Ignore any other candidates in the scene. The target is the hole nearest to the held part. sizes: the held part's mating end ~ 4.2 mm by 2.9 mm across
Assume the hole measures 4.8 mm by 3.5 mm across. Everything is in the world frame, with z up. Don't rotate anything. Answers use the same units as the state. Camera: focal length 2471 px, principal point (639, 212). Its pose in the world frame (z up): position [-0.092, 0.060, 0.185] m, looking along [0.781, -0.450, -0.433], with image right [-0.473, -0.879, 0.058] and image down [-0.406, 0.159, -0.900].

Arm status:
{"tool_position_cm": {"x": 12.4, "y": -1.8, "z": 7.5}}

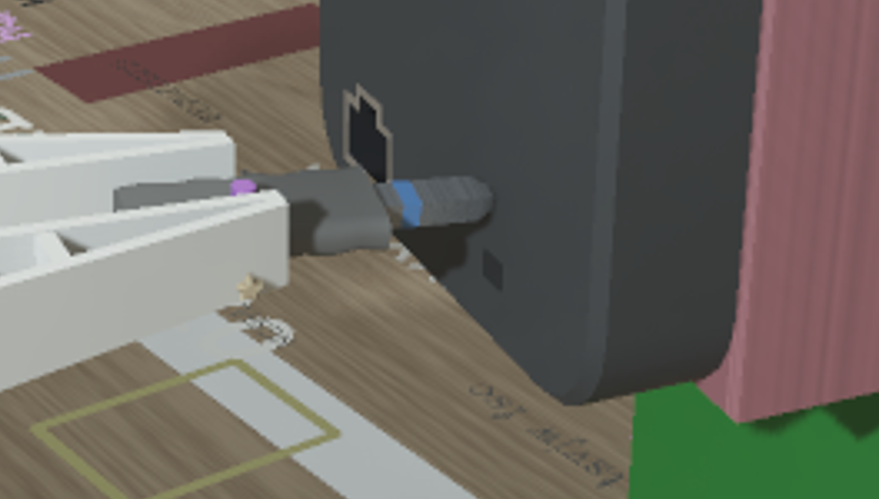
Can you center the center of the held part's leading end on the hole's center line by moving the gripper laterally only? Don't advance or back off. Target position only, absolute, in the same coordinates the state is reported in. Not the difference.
{"x": 12.3, "y": -1.8, "z": 6.7}
